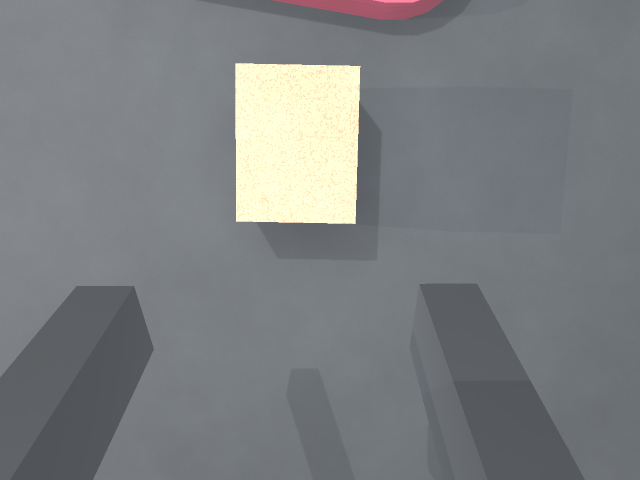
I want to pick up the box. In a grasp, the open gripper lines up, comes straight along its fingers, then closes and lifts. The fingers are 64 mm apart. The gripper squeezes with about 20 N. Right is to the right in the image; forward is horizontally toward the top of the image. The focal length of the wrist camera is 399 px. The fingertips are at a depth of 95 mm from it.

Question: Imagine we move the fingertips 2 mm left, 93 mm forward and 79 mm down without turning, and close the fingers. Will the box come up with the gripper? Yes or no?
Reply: No
